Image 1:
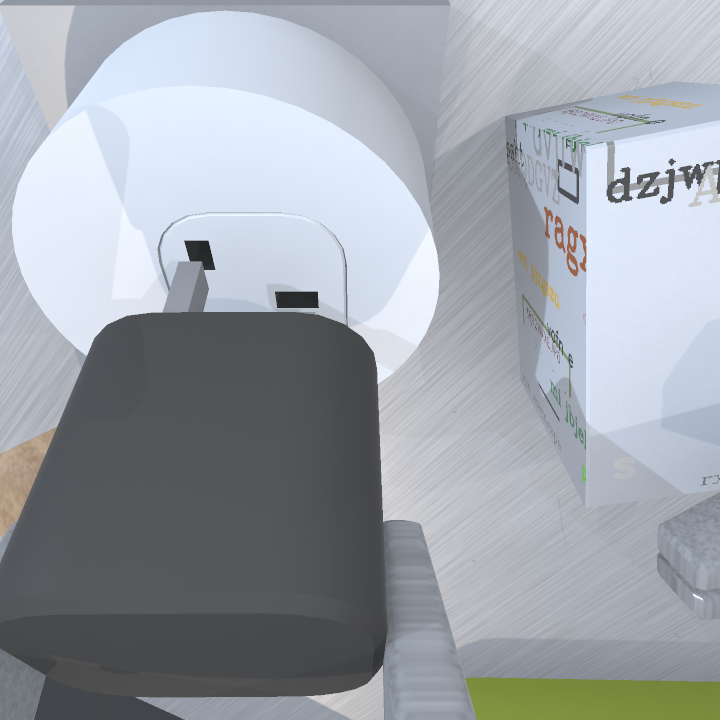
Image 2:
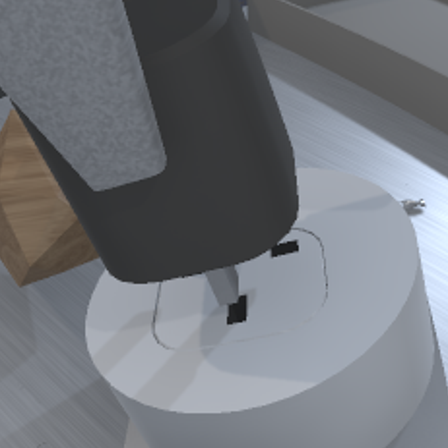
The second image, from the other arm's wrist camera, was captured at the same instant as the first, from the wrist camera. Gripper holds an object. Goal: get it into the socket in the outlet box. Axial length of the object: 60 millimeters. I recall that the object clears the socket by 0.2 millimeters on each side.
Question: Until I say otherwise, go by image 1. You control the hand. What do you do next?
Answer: It's lined up and straight, so slide it straight in.
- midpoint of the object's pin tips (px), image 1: (256, 318)
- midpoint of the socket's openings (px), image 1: (259, 300)
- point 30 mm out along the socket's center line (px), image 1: (238, 423)
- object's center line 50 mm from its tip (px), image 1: (214, 577)
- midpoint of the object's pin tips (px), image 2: (231, 269)
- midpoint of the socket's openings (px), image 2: (238, 286)
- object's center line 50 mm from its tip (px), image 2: (143, 72)
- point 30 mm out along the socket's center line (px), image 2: (192, 179)
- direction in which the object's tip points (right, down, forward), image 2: [0.42, 0.73, 0.53]
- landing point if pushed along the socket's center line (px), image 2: (238, 286)
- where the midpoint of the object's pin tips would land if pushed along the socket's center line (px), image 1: (259, 300)
